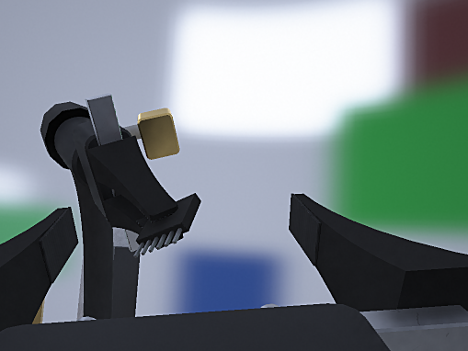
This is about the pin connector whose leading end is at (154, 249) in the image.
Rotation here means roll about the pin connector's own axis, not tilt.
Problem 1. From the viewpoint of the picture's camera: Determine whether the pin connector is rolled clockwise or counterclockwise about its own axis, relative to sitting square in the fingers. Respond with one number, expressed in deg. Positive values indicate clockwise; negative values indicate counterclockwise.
-26

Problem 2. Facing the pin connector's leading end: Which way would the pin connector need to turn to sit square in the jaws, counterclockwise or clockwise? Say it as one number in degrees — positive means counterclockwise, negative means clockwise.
-26

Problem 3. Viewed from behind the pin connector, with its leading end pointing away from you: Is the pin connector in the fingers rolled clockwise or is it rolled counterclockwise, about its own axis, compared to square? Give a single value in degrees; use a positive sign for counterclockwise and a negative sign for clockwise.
-26

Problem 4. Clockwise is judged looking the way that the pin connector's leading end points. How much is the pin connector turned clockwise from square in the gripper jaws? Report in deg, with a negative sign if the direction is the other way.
+26
